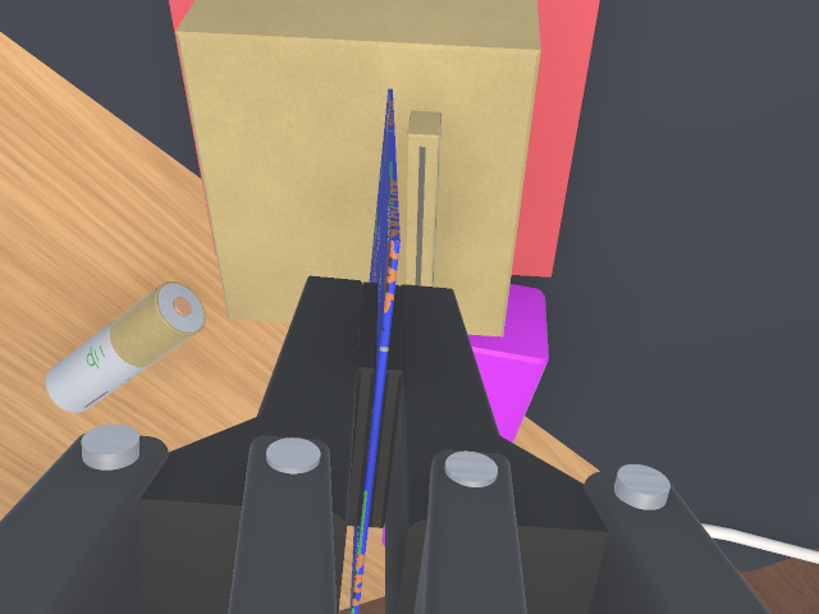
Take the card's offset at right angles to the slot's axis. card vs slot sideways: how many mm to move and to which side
10 mm, right
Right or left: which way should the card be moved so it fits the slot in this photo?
right
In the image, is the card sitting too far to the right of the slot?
No
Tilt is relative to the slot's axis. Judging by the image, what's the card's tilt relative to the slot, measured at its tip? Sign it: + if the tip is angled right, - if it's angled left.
-4°
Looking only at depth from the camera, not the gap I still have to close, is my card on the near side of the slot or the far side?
It's on the near side.
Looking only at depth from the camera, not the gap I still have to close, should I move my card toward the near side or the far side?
Toward the far side.
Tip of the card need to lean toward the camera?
Yes
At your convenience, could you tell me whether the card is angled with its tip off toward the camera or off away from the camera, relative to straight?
Away
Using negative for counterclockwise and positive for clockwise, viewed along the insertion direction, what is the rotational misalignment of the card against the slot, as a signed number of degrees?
+5°
